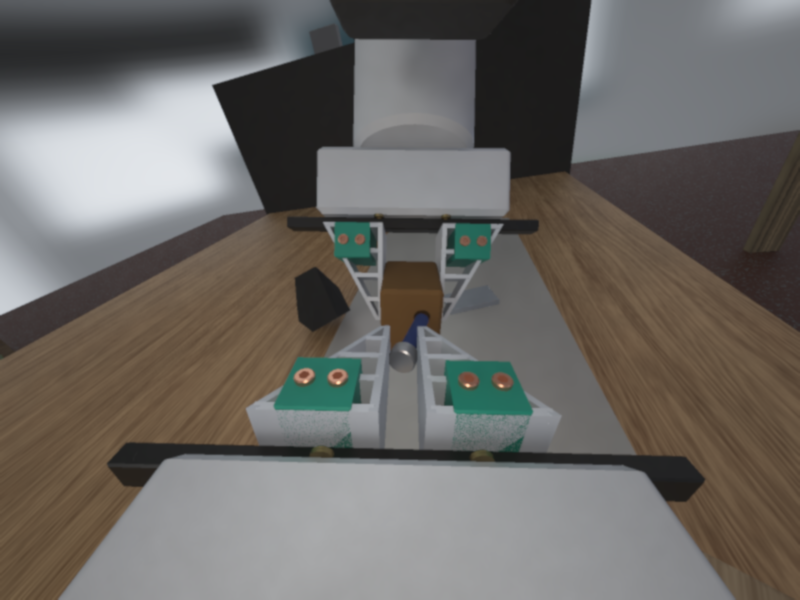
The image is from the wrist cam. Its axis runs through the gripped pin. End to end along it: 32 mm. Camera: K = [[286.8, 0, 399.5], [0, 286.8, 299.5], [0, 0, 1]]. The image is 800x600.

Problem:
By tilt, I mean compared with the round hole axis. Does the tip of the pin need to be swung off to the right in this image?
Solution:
No.
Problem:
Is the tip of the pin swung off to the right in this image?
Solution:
Yes.
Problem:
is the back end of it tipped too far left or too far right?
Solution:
left
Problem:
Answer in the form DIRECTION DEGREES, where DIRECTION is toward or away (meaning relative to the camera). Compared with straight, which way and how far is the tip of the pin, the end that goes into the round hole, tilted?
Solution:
away 4
